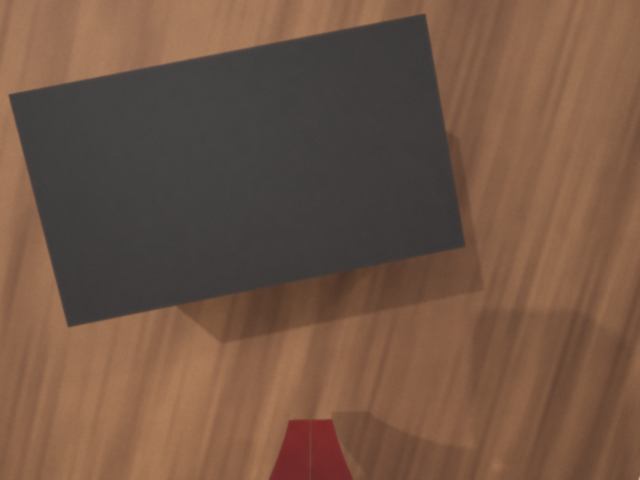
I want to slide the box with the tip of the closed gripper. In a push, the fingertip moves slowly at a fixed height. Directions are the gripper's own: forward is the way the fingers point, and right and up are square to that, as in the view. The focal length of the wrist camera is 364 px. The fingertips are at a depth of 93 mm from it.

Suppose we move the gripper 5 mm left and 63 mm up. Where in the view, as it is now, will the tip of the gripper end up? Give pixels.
[291, 182]

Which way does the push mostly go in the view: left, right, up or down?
up

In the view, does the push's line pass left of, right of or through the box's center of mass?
Right of it

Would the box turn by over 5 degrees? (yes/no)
yes
